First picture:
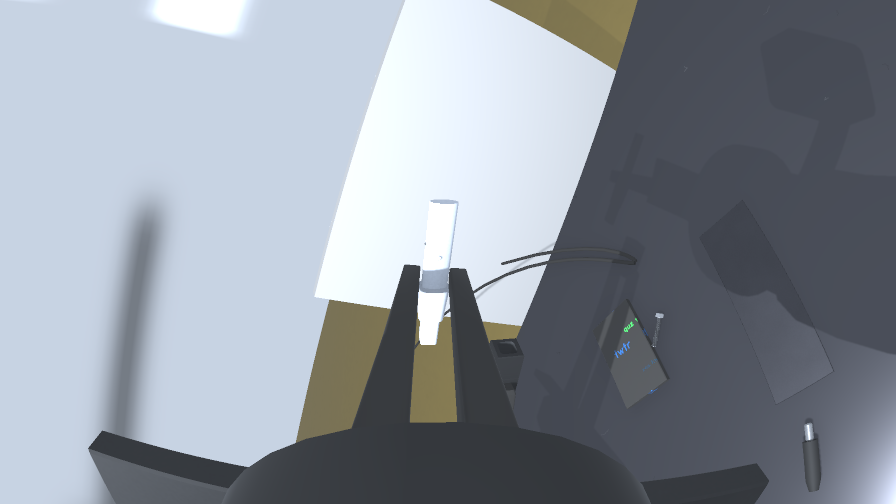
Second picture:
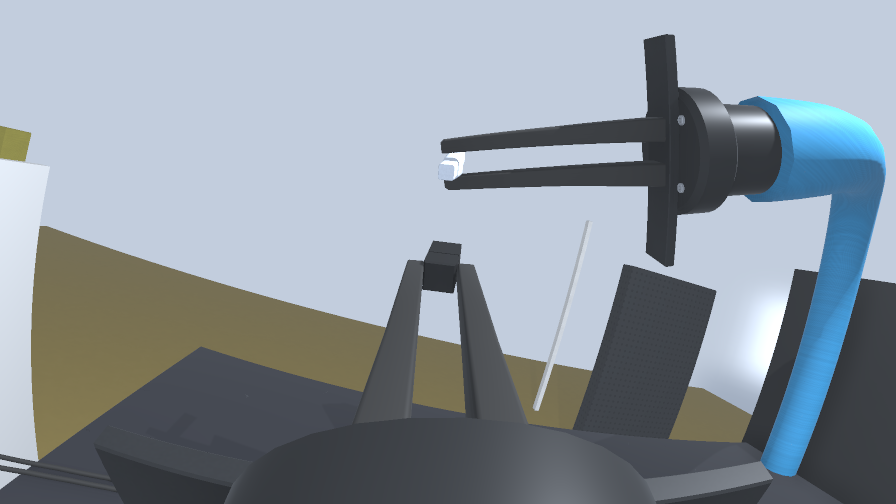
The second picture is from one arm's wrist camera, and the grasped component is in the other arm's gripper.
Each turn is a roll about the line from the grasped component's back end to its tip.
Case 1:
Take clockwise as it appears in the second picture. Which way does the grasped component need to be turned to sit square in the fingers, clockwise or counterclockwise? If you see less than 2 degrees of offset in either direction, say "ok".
counterclockwise
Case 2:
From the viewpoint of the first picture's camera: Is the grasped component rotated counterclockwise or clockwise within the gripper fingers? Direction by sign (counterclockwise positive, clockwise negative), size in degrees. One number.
+10
